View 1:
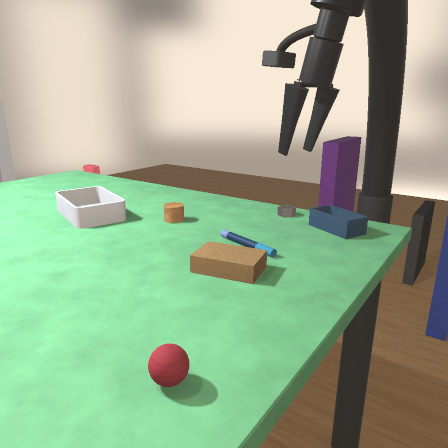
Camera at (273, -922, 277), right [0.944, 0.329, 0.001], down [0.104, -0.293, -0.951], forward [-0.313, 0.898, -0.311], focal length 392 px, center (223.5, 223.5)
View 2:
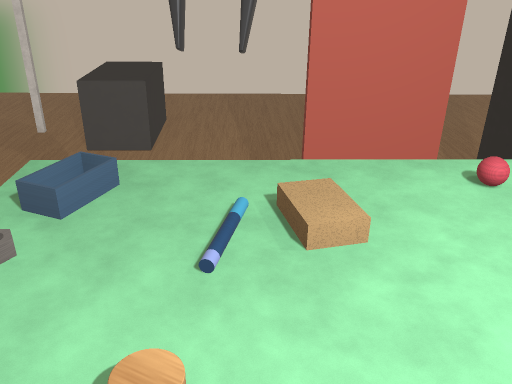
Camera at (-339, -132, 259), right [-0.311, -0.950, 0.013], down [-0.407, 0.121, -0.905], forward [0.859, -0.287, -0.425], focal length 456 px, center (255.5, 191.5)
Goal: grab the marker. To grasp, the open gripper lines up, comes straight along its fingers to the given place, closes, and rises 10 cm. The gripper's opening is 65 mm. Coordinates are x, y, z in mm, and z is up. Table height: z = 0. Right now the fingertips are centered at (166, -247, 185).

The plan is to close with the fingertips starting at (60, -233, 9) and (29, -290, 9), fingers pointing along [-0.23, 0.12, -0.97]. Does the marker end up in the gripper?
No
